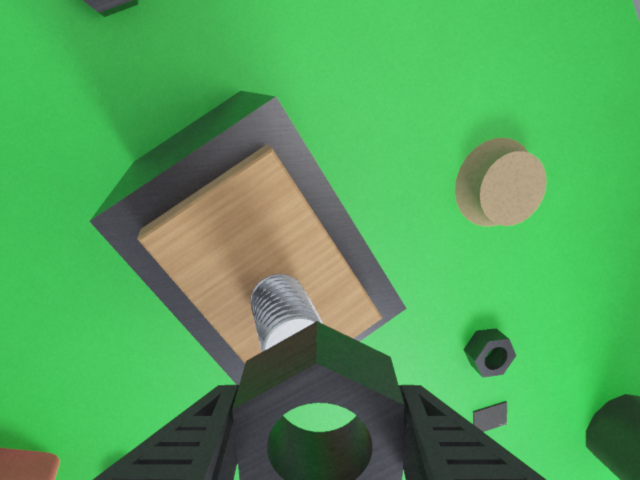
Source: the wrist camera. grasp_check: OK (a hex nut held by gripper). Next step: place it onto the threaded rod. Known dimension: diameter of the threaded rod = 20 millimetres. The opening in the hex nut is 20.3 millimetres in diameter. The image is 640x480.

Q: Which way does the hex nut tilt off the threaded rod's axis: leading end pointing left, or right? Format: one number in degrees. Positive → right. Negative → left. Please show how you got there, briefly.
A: Leading end at x=319, y=394
10 mm back along its center line: x=319, y=423
If it were straight, that would be at x=331, y=423
The difference has a component of 11.3 px left
At about 4.89 px/mm, that's 11.3 / 4.89 = 2.3 mm
Its rear end leans asin(2.3 / 10) = 13° that way, so its leading end points right
Answer: 13

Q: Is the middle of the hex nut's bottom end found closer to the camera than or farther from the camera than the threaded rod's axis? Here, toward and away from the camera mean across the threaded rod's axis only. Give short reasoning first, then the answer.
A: Leading end at x=319, y=394, threaded rod at x=296, y=347
Gap along the axis ≈ 28.4 mm
Pushed straight on, it lands at x=294, y=331
Its miss has a component of 15.2 px closer to the camera
Scale that way ≈ 3.0 px/mm
Offset = 15.2 / 3.0 = 5.1 mm
Answer: Closer

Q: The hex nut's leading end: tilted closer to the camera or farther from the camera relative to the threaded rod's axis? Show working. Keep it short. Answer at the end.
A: Leading end at x=319, y=394
10 mm back along its center line: x=319, y=423
If it were straight, that would be at x=331, y=423
The difference has a component of 4.1 px closer to the camera
At about 3.8 px/mm, that's 4.1 / 3.8 = 1.1 mm
Its rear end leans asin(1.1 / 10) = 6° that way, so its leading end points farther from the camera
Answer: Farther
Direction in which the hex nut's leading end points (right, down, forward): [0.00, -0.28, 0.96]
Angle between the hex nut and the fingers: 0 degrees
